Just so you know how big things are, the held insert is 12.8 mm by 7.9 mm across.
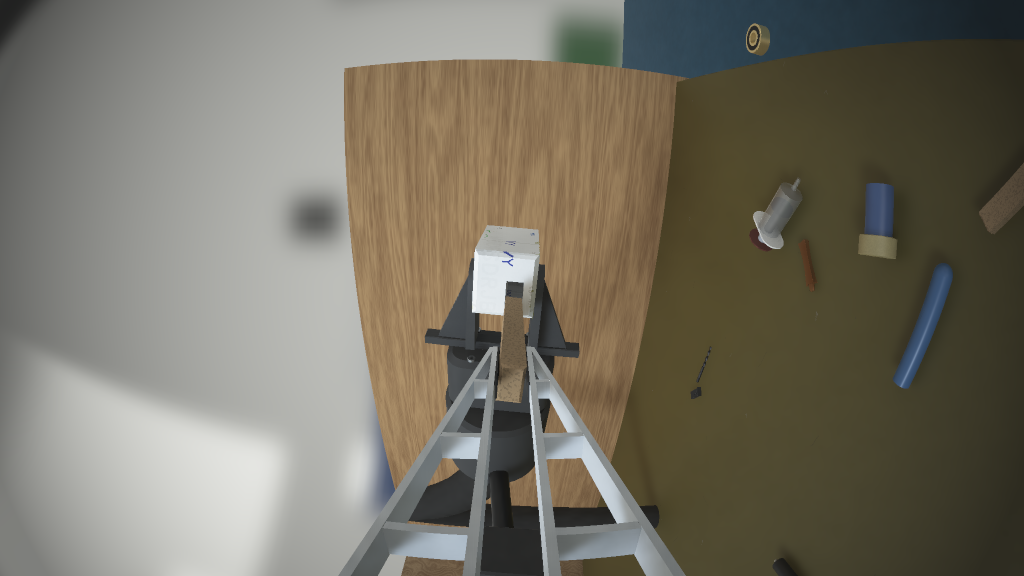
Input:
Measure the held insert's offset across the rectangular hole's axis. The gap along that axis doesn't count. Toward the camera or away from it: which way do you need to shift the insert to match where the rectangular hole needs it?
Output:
Toward
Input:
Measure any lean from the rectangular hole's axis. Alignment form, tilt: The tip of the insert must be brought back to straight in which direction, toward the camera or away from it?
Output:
The tip must be brought back 8° toward the camera.
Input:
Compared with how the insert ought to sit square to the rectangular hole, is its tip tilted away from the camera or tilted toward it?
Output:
Away from the camera
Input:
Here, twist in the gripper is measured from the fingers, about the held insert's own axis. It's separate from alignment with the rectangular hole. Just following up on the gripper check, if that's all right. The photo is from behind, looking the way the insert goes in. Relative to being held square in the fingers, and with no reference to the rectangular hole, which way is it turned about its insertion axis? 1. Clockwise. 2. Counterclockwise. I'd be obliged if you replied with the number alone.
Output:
1
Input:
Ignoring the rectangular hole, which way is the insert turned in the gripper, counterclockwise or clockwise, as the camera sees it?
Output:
It's turned clockwise in the gripper.
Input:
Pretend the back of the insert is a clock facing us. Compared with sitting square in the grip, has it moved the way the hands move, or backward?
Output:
It has moved the way the hands move, 7°.
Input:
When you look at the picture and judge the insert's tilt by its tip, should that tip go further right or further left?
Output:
The tip should go further right.
